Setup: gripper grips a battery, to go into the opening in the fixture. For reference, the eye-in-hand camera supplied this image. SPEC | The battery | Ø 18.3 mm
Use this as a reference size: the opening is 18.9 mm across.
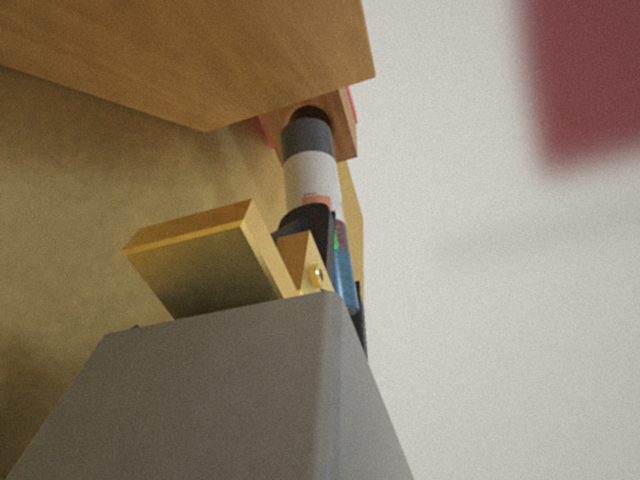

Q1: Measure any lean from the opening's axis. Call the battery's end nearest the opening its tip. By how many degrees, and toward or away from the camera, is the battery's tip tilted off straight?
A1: 27.2 degrees, toward the camera.
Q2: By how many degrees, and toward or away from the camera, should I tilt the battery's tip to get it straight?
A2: 27.2 degrees, away from the camera.
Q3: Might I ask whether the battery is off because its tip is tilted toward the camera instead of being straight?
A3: Yes
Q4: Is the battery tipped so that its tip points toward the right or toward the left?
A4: Its tip points toward the left.
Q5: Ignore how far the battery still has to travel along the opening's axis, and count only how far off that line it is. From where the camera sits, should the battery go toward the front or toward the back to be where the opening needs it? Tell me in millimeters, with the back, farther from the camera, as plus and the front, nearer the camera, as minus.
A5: +6.6 mm
